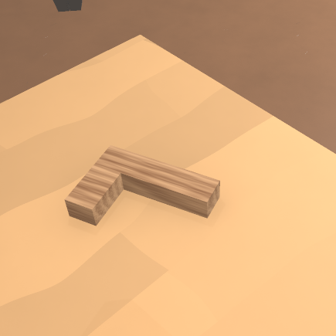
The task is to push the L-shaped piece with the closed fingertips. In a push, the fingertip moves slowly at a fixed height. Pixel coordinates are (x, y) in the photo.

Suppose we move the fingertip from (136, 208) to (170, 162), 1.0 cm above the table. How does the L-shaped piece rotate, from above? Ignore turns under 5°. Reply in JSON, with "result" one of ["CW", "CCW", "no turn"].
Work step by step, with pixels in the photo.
In the photo, it goes mostly up.
The center of mass is at (139, 184).
The push's line passes right of the center of mass.
Pushing up, right of the center of mass, turns it counterclockwise.
Answer: {"result": "CCW"}
